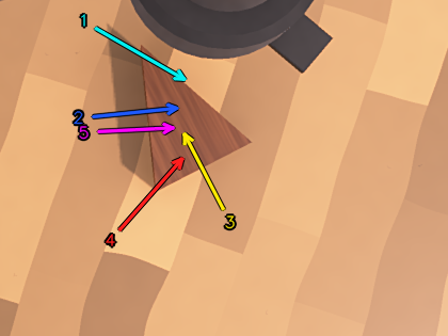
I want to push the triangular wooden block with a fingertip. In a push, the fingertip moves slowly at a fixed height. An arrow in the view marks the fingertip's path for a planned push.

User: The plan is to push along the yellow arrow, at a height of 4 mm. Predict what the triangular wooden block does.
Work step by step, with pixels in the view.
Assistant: The push goes from [223, 208] to [184, 134].
In the view, it goes mostly up.
The center of mass is at [181, 126].
The push's line passes through the center of mass.
Pushing up, through the center of mass, slides it with almost no turn.
Answer: It slides along with almost no turn.
